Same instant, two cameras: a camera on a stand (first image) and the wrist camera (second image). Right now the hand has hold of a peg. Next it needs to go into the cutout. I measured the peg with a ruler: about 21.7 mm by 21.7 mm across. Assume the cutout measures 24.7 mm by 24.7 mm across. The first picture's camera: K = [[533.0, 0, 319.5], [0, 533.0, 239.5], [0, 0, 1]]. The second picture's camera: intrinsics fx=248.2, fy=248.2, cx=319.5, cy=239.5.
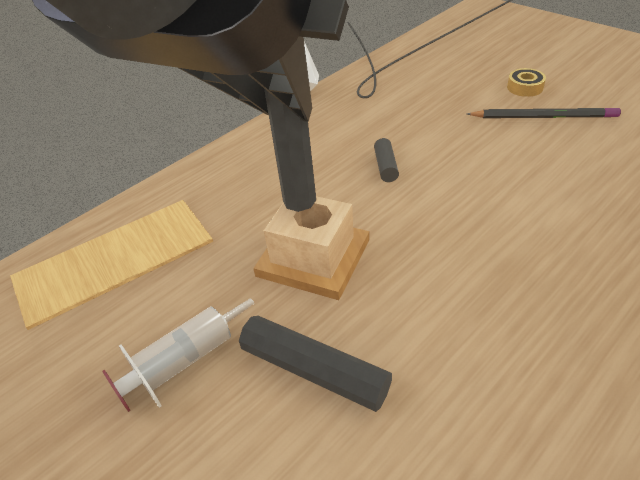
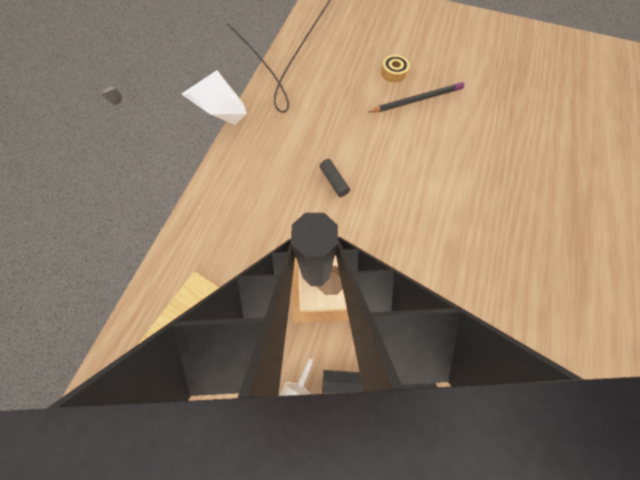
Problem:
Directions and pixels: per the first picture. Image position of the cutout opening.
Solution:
(312, 215)
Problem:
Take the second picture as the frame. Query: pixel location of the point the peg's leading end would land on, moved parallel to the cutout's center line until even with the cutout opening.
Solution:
(316, 274)
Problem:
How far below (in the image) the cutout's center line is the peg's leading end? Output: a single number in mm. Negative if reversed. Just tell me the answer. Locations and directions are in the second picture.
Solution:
-4.7
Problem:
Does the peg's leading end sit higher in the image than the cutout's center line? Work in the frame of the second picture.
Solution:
yes
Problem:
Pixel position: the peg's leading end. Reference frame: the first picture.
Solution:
(299, 200)
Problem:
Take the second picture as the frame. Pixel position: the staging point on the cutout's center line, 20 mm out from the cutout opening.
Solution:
(331, 275)
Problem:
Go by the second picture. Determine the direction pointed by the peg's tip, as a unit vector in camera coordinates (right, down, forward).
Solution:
[-0.01, 0.32, 0.95]
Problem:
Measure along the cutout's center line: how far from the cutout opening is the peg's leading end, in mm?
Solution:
6.1 mm
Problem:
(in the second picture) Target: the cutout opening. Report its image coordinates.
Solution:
(330, 280)
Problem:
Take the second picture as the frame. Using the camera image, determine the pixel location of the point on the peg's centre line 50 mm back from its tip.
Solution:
(315, 257)
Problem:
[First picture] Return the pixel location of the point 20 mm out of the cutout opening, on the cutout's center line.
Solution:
(310, 193)
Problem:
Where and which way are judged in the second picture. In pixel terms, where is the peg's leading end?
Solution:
(316, 272)
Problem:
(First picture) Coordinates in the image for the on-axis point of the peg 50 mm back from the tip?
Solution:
(291, 139)
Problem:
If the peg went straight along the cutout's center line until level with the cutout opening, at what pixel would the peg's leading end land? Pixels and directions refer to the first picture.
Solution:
(300, 207)
